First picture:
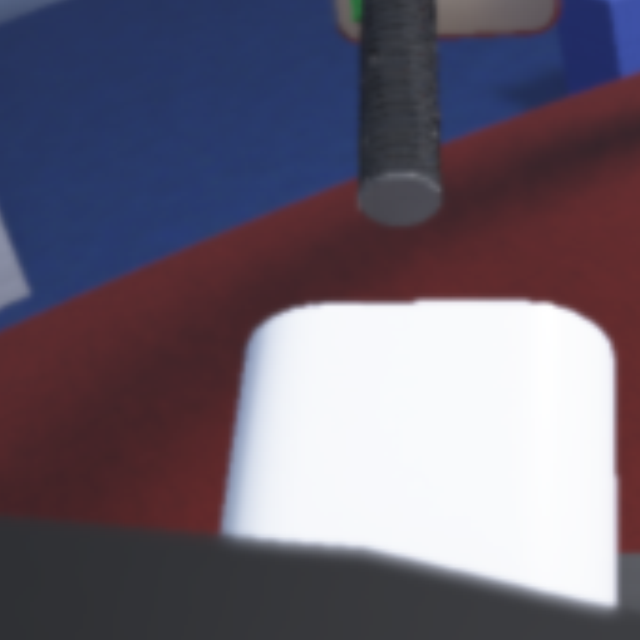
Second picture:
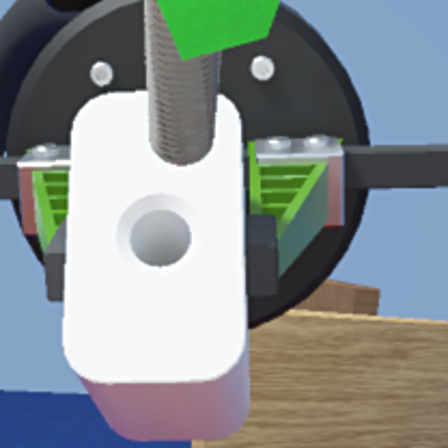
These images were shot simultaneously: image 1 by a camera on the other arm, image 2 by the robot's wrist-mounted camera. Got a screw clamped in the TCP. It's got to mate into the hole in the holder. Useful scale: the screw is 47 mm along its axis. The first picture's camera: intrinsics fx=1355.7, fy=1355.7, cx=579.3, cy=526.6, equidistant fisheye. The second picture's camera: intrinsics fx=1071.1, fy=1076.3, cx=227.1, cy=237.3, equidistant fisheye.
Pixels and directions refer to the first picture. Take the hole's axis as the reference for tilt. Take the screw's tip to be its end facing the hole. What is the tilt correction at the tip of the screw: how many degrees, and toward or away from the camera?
2.9° toward the camera

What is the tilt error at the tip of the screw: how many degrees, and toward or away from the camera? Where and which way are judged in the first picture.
2.9° away from the camera

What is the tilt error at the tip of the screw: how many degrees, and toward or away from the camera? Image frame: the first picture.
2.9° away from the camera

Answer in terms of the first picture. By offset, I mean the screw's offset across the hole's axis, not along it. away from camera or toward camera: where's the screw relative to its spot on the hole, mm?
away from camera, 1.0 mm

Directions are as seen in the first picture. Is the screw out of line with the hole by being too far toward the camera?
No

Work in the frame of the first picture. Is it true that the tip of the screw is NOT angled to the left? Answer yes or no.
yes

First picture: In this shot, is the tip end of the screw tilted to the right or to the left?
It's tilted to the right.

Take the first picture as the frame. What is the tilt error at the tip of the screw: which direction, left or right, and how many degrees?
Right, 5.2°

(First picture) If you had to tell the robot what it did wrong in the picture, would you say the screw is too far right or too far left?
I'd say it's too far left.

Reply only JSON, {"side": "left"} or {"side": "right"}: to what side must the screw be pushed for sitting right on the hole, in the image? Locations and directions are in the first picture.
{"side": "right"}

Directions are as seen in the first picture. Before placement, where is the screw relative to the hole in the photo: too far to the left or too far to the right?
It's too far to the left.
